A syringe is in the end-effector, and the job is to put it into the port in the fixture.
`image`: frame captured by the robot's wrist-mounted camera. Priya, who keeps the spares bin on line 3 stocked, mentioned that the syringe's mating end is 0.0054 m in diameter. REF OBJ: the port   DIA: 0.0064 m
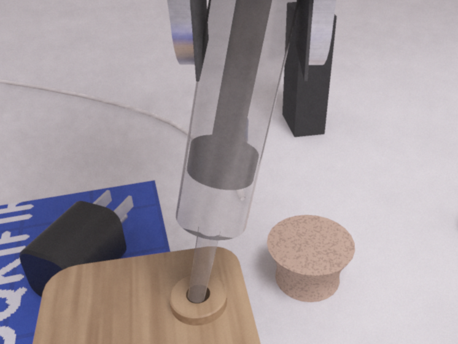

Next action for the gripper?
Swing the syringe's tail end 13° left and 6° toward the camera, pivoting on its tip. Shift the syringe 0.001 m right and 0.002 m away from the camera. Then guide it straight in.
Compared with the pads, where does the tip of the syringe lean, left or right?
left
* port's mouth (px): (198, 293)
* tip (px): (196, 296)
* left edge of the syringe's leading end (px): (187, 296)
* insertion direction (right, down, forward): [0.00, 0.82, 0.58]
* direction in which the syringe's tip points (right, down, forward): [-0.20, 0.87, 0.44]
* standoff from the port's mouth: 0.001 m
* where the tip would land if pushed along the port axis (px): (196, 298)
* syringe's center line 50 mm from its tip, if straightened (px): (178, 126)
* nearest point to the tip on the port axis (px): (197, 292)
